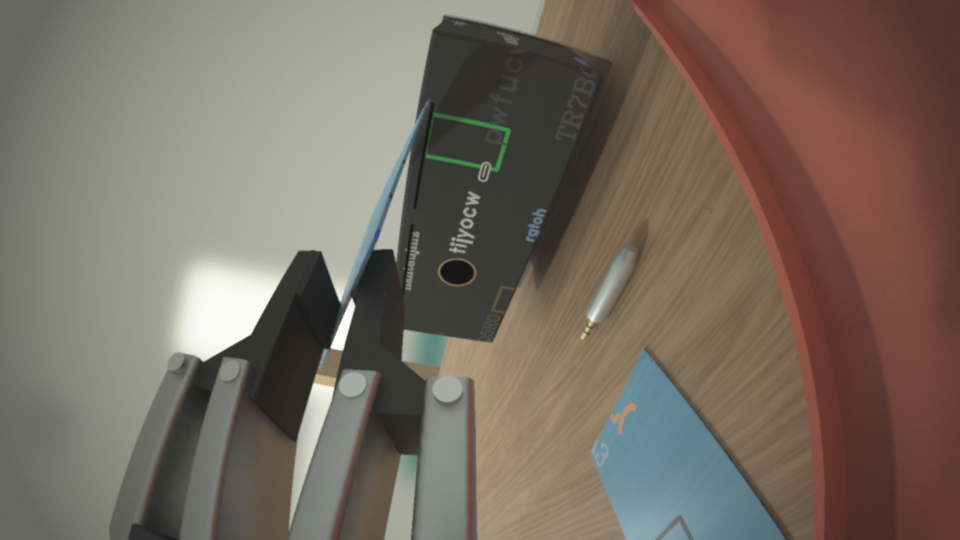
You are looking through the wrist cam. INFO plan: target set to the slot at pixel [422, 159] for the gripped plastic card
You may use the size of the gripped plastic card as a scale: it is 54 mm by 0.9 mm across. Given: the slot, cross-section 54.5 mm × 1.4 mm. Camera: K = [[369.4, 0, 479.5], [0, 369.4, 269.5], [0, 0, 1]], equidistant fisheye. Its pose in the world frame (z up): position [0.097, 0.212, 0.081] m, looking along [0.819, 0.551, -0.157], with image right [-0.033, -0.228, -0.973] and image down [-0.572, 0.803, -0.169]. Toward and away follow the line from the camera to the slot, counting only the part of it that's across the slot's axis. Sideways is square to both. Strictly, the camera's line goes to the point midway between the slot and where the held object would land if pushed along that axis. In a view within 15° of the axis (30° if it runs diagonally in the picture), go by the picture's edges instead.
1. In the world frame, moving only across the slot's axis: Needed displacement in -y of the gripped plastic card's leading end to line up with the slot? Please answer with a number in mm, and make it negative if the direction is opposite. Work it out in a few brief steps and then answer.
Move right ≈ 9.6 mm, along [0.02, 0.17, -0.99]
Move away from the camera ≈ 4.9 mm, along [0.14, 0.98, 0.17]
y: 9.6 × 0.17 + 4.9 × 0.98 = 6.4 mm
So: -6.4

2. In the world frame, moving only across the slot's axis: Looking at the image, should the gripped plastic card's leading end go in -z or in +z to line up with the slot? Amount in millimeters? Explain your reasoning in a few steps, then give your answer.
Move right ≈ 9.6 mm, along [0.02, 0.17, -0.99]
Move away from the camera ≈ 4.9 mm, along [0.14, 0.98, 0.17]
z: 9.6 × -0.99 + 4.9 × 0.17 = -8.7 mm
So: -z, 8.7 mm

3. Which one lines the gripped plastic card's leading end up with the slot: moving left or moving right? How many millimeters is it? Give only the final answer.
Right, 9.6 mm

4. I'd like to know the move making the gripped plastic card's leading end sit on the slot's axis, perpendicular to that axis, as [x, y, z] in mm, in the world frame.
[0.9, 6.4, -8.6]

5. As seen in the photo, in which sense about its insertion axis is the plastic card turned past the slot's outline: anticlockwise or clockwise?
clockwise

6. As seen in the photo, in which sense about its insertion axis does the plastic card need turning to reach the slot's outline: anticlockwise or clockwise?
anticlockwise

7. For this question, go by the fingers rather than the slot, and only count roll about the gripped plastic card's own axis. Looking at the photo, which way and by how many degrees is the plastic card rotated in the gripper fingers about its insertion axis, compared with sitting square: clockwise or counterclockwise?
clockwise, 30°

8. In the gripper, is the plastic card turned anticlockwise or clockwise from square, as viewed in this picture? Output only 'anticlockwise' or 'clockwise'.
clockwise

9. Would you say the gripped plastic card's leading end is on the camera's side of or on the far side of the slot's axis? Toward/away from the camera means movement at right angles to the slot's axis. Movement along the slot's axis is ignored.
Camera's side

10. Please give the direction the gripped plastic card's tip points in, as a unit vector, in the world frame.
[0.99, -0.14, 0.00]

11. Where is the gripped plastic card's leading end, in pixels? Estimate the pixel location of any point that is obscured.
[401, 154]

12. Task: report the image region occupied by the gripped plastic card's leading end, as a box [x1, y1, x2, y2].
[378, 101, 429, 201]

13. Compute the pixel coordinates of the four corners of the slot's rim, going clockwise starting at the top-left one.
[431, 104], [434, 105], [416, 208], [413, 207]

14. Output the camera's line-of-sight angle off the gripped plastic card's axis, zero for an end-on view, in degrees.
27°

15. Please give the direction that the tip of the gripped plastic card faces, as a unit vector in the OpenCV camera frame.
[0.00, -0.68, 0.73]

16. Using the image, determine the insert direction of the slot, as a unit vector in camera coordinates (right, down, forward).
[0.00, -0.68, 0.73]

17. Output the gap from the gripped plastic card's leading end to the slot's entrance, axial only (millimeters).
11.2 mm

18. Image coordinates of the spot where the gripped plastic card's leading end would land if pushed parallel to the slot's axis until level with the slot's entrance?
[405, 143]
